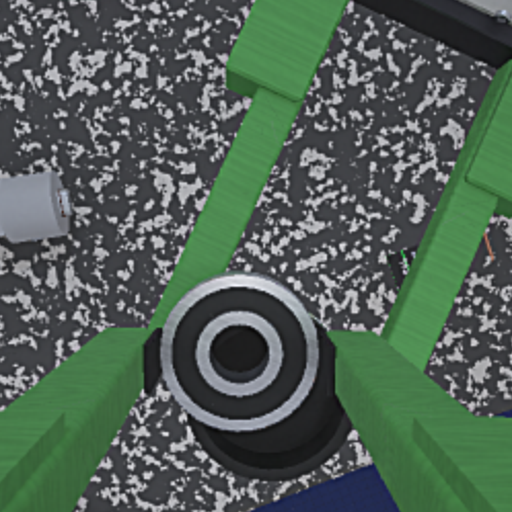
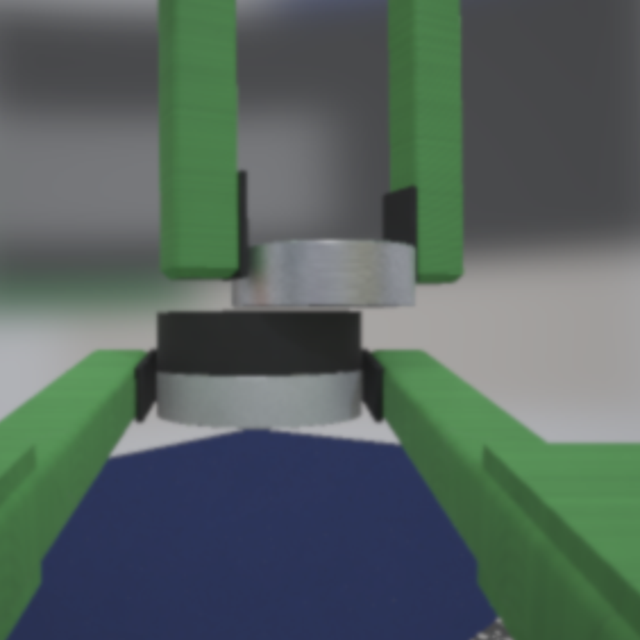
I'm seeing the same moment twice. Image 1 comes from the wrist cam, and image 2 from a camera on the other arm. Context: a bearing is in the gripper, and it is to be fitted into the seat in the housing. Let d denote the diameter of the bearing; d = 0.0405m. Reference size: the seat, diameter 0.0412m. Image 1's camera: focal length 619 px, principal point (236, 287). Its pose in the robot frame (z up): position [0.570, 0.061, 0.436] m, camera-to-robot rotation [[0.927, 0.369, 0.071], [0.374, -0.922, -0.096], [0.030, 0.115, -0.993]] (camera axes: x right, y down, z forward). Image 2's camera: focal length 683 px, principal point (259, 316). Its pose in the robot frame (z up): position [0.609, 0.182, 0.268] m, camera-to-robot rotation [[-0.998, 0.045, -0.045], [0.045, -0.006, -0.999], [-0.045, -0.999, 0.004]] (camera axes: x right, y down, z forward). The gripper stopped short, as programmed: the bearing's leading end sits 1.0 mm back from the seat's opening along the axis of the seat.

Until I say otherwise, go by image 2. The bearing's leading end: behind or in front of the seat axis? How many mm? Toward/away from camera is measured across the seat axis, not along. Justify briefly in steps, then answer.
Image 2: leading end at (322, 306), seat at (258, 311)
Image 1: leading end at (239, 344), seat at (271, 398)
Let g be the gap along the axis, d the offset away from image 2's camera, and s the offset to the right in image 2
s ≈ 14.7 mm
In image 2 it looks 1.1 mm out along the axis: 1.0 g - 0.02 d = 1.1
In image 1 it looks -15.5 mm out along the axis: 0.28 g + 0.77 d - 0.57 s = -15.5
Solving: g = 0.9 mm, d = -9.6 mm
Answer: In front, 9.6 mm

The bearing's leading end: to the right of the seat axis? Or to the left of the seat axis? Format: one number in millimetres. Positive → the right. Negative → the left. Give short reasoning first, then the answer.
Leading end at (322, 306), seat at (258, 311)
Gap along the axis ≈ 1.0 mm
Pushed straight in, it lands at (322, 310)
Its miss has a component of 63.8 px to the right
Scale that way ≈ 4.34 px/mm
Offset = 63.8 / 4.34 = 14.7 mm
Answer: 14.7
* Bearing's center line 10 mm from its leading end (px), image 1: (239, 352)
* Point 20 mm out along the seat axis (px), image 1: (275, 421)
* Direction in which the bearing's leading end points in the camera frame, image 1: [0.01, -0.10, 1.00]
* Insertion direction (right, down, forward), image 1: [0.01, -0.10, 0.99]
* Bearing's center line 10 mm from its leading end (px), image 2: (322, 261)
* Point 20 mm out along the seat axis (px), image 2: (258, 227)
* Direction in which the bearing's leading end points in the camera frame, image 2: [0.00, 1.00, 0.00]
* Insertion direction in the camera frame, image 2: [0.01, 1.00, -0.01]
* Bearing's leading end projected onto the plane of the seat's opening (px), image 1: (239, 344)
